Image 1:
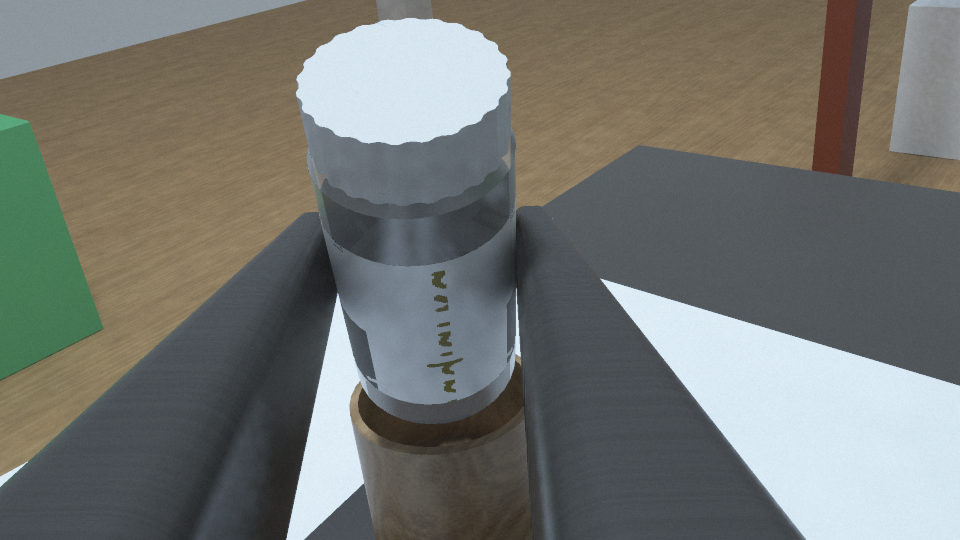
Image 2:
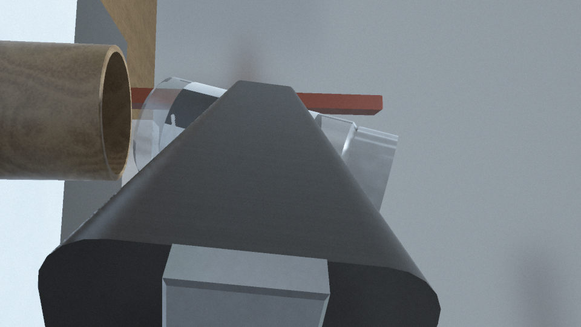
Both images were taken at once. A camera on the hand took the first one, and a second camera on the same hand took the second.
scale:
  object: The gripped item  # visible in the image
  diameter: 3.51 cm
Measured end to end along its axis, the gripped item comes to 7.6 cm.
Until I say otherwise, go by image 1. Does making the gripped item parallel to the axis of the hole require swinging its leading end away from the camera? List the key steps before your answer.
If it were straight, the gripped item would be seen about 57° from end-on
It's seen about 36° from end-on
Its back end leans 57 - 36 = 21° toward the camera, so its leading end points away from the camera
Answer: No
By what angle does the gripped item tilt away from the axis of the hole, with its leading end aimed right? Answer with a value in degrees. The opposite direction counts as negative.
-1
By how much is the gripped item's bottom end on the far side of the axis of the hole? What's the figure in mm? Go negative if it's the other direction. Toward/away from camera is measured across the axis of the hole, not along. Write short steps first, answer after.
Image 1: leading end at [436, 360], hole at [443, 390]
Image 2: leading end at [158, 128], hole at [118, 113]
Let g be the gap along the axis, d the offset away from image 1's camera, and s the offset to the right in image 1
s ≈ -0.6 mm
In image 1 it looks 6.8 mm out along the axis: 0.82 g + 0.58 d = 6.8
In image 2 it looks 4.4 mm across the axis (down is positive): -0.57 d + 0.82 s = 4.4
Solving: g = 14.4 mm, d = -8.6 mm
Answer: -8.6
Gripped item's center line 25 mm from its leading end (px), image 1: [428, 287]
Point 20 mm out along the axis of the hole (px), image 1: [433, 319]
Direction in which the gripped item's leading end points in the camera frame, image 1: [0.03, 0.67, 0.74]
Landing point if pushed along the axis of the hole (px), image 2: [113, 127]
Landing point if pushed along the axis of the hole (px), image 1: [444, 412]
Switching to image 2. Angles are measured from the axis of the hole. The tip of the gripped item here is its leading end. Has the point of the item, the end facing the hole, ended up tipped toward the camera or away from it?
Away from it
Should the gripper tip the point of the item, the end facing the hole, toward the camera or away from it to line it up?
Toward the camera
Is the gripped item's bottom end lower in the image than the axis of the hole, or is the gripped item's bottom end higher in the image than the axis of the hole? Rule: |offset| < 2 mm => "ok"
Lower
